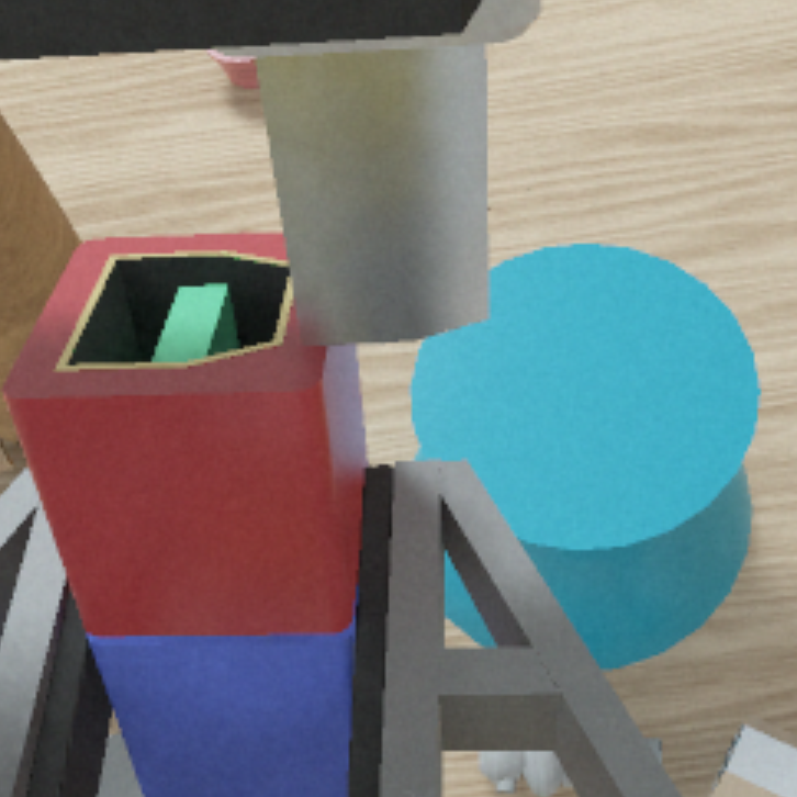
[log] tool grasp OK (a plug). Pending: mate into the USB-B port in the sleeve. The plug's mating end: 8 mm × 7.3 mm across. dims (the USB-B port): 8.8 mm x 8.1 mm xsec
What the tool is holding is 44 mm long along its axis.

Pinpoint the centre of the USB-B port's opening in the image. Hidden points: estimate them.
(187, 306)
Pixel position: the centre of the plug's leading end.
(397, 285)
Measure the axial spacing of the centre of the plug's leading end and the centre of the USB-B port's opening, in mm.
1 mm
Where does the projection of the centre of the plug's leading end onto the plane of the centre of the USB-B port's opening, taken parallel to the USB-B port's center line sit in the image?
(398, 298)
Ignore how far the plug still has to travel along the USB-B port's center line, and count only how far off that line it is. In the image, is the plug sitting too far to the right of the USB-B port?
Yes
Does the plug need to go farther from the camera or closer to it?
Farther from the camera, by 2 mm.
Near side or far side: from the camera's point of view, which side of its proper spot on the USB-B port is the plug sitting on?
Near side
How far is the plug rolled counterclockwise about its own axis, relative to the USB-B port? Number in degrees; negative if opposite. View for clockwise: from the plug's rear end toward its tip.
1
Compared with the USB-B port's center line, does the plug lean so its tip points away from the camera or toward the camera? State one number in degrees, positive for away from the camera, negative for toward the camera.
7
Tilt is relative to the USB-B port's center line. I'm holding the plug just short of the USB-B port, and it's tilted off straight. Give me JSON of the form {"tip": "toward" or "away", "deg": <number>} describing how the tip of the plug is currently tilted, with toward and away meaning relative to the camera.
{"tip": "away", "deg": 7}
